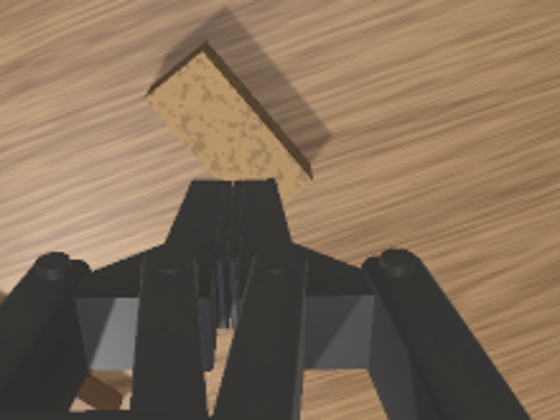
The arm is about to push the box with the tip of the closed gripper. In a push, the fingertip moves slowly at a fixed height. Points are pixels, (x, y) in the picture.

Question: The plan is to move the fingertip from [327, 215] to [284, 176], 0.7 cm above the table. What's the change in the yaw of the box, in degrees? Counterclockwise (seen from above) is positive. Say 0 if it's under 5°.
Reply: 0
